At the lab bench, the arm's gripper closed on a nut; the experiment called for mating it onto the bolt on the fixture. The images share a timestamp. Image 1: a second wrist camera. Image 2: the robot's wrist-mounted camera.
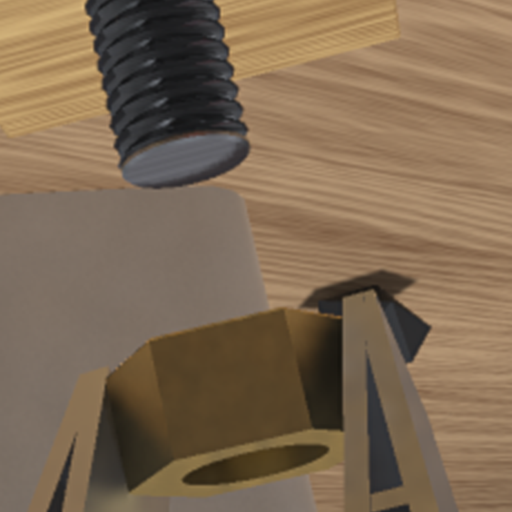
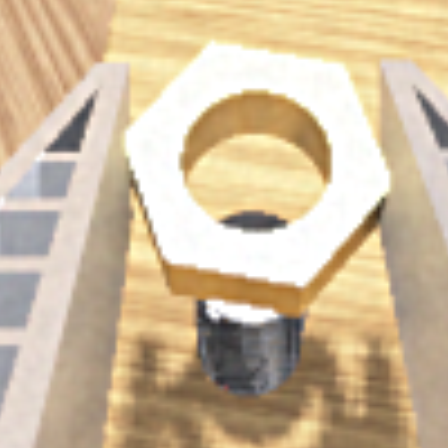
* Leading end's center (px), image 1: (229, 348)
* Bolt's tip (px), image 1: (187, 164)
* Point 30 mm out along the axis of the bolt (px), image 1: (262, 501)
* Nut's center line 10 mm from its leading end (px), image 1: (255, 462)
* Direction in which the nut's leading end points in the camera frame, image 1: [-0.19, -0.93, 0.33]
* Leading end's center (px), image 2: (255, 201)
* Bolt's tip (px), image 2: (251, 265)
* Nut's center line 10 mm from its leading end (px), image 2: (256, 161)
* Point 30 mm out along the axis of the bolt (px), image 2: (255, 155)
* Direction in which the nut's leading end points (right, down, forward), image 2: [0.03, 0.41, 0.91]
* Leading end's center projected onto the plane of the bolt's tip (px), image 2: (253, 257)
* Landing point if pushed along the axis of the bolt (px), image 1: (188, 167)
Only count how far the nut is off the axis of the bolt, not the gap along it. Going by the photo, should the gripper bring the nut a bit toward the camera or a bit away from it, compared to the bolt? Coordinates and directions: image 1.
A bit toward the camera, 0.8 mm.
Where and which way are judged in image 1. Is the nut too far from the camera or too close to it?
Too far from the camera, by 0.8 mm.
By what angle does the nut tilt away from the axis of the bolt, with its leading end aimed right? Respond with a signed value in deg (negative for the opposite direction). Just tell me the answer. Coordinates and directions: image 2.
0
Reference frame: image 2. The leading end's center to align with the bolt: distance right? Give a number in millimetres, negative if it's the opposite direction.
-0.1
